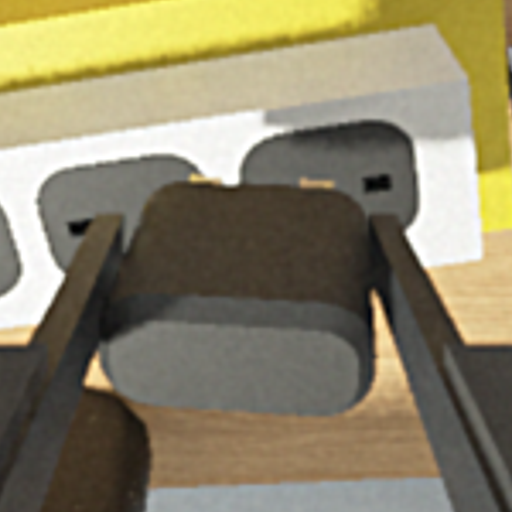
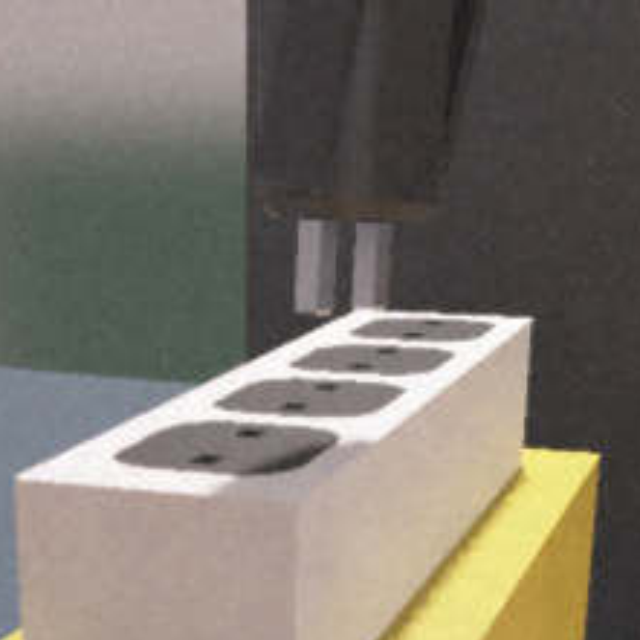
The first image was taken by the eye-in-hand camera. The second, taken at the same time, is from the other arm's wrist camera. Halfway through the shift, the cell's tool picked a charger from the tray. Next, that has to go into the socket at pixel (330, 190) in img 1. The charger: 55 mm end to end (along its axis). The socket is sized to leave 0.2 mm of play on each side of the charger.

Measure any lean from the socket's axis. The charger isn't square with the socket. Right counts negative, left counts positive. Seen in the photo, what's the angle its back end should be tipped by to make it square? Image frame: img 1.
-5°
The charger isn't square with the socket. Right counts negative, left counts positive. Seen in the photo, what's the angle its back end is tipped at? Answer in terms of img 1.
5°
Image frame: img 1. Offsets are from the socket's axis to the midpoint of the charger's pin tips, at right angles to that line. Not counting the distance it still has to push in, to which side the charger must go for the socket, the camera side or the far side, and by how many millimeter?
To the far side, 14.9 mm.
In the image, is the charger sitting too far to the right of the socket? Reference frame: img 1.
No
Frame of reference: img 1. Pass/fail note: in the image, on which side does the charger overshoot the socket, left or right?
Left
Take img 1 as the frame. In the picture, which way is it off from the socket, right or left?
left
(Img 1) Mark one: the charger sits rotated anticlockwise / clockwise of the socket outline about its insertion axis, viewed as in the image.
clockwise
